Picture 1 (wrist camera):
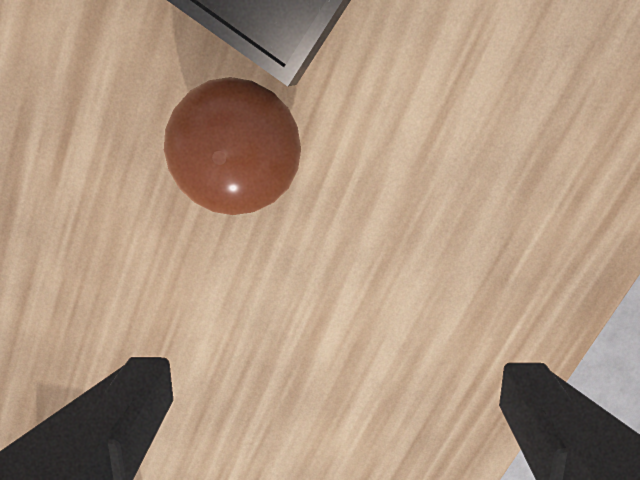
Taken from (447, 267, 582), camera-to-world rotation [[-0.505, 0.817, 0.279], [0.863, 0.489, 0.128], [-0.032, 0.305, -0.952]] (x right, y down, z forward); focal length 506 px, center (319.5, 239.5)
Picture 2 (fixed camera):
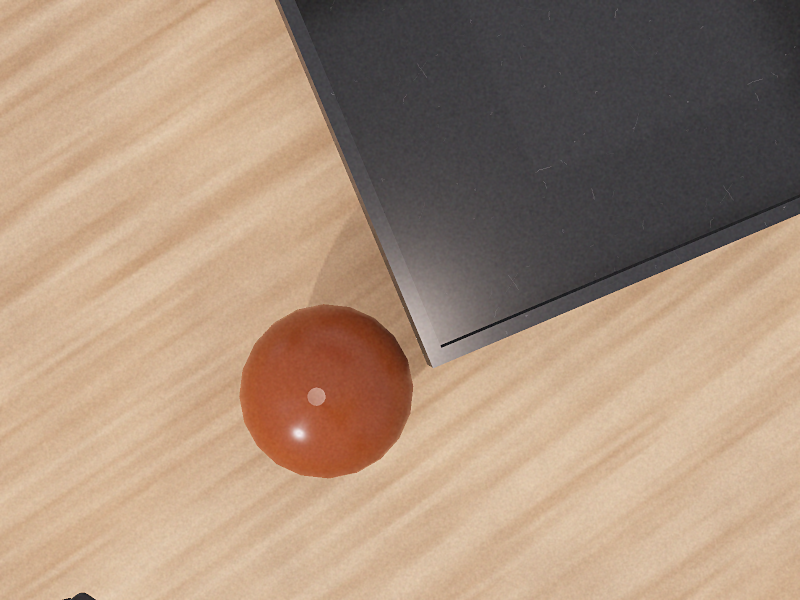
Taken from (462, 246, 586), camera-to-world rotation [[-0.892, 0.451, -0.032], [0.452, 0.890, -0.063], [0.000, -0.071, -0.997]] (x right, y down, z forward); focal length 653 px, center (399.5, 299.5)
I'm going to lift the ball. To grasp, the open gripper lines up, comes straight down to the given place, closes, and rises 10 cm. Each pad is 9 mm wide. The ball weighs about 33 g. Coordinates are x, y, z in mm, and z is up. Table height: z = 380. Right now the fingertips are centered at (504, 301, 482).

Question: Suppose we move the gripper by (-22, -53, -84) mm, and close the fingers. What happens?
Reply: It's held firmly, and lifts cleanly.

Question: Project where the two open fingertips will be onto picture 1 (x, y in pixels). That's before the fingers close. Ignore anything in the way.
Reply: (136, 138) and (343, 138)

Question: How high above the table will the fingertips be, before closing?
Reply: 19 mm

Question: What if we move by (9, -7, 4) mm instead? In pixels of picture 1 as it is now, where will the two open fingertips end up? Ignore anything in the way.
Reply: (122, 406) and (456, 412)

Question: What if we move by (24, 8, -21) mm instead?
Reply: (185, 411) and (449, 415)
